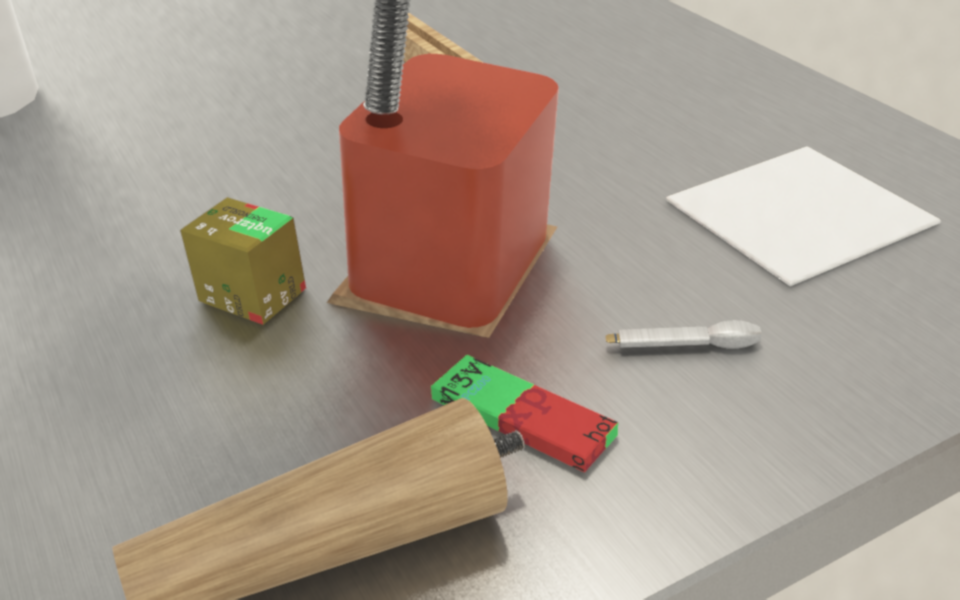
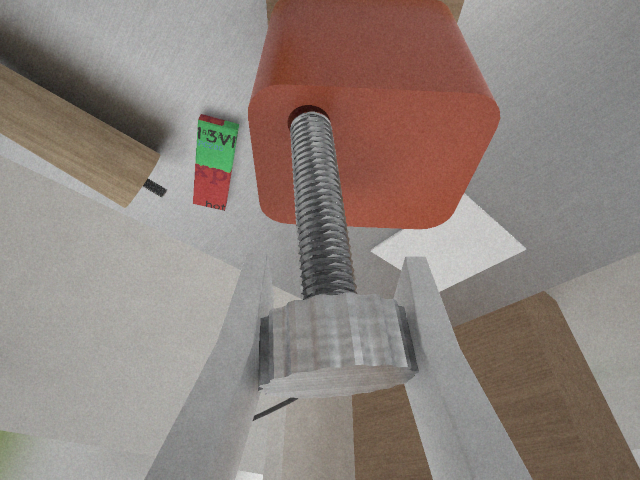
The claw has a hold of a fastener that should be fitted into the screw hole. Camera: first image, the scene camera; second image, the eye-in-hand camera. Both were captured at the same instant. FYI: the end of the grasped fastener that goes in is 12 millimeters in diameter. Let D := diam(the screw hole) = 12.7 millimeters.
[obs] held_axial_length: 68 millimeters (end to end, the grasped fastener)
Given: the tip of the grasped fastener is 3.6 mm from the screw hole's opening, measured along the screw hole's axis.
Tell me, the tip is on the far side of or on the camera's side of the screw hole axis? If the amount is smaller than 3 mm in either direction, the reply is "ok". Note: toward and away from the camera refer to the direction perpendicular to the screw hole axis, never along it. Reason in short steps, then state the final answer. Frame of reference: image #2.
Image #2: tip at [310, 127], screw hole at [309, 124]
Image #1: tip at [380, 107], screw hole at [384, 119]
Let g be the gap along the axis, d the offset away from image #2's camera, and s the offset to the right in image #2
s ≈ 0.6 mm
In image #2 it looks 0.9 mm out along the axis: 0.58 g + 0.82 d = 0.9
In image #1 it looks 3.8 mm out along the axis: 0.88 g - 0.23 d + 0.42 s = 3.8
Solving: g = 3.6 mm, d = -1.5 mm
Answer: ok
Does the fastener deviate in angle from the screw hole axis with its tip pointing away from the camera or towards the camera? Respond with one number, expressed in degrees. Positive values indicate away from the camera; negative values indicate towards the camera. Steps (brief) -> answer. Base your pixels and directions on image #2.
If it were straight, the fastener would be seen about 36° from end-on
It's seen about 41° from end-on
Its back end leans 41 - 36 = 5° away from the camera, so its tip points towards the camera
Answer: -5
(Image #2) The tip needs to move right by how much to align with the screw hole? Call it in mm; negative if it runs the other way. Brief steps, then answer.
Tip at [310, 127], screw hole at [309, 124]
Gap along the axis ≈ 3.6 mm
Pushed straight in, it lands at [311, 120]
Its miss has a component of 1.9 px right
Scale that way ≈ 3.43 px/mm
Offset = 1.9 / 3.43 = 0.6 mm
Answer: -0.6
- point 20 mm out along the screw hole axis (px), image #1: [382, 64]
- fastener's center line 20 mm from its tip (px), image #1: [386, 51]
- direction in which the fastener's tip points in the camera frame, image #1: [-0.15, 0.82, 0.56]
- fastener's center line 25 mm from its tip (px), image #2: [318, 196]
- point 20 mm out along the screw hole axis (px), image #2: [306, 170]
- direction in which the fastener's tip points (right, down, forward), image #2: [-0.08, -0.84, 0.54]
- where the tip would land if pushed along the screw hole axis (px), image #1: [381, 117]
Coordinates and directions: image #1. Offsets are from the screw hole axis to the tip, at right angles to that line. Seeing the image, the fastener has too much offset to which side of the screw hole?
The left
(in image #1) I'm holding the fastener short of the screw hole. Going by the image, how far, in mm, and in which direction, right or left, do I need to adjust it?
1.0 mm, right
